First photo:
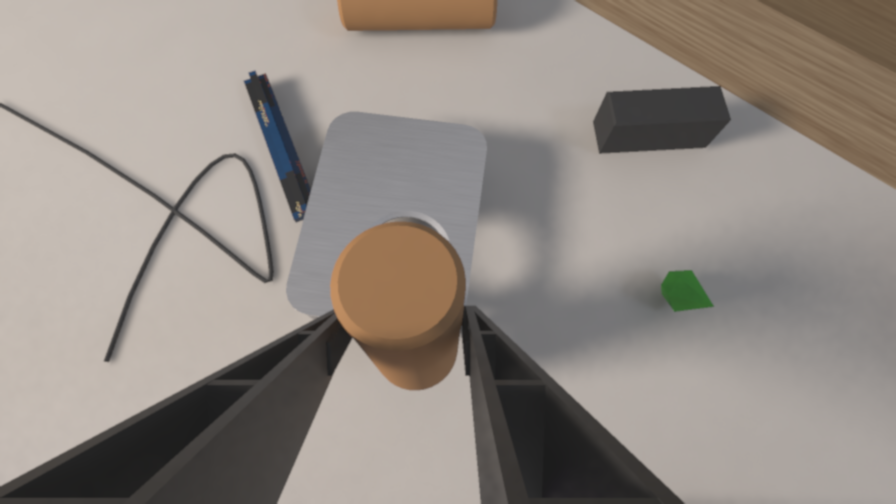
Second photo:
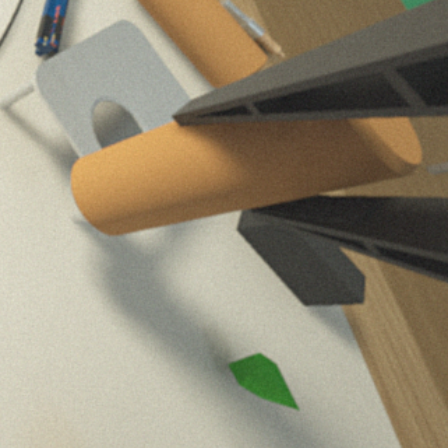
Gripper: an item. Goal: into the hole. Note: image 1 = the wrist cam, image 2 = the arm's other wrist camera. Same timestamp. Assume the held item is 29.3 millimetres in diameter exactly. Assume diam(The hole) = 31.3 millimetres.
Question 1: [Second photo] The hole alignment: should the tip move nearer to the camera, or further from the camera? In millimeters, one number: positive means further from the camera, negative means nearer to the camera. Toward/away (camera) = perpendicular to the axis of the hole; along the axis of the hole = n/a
31.6
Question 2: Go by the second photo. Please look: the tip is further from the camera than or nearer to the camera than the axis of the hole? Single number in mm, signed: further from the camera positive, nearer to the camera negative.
-31.6
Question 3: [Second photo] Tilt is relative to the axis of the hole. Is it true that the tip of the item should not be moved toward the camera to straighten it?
Yes
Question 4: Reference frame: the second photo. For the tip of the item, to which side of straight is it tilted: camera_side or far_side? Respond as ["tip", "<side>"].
["tip", "camera_side"]
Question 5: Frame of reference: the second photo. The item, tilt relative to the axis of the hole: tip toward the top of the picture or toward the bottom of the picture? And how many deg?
0 degrees
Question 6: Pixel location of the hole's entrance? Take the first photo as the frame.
(404, 253)
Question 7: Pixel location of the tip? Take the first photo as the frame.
(416, 348)
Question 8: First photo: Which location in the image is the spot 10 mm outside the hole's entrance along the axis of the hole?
(402, 243)
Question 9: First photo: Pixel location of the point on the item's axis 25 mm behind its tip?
(412, 332)
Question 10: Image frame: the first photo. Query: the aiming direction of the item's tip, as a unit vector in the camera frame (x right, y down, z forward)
[0.00, 0.38, 0.93]
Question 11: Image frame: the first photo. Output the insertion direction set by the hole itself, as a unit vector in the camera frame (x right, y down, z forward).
[0.00, 0.35, 0.94]
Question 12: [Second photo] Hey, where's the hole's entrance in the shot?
(123, 134)
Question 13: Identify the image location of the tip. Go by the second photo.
(97, 196)
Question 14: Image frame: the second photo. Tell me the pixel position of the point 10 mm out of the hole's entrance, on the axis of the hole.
(146, 125)
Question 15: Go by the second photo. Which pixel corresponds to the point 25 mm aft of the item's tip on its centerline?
(164, 176)
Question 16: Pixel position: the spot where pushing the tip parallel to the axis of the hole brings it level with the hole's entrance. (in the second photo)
(96, 196)
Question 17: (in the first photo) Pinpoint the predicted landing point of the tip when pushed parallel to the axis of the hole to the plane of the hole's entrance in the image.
(416, 348)
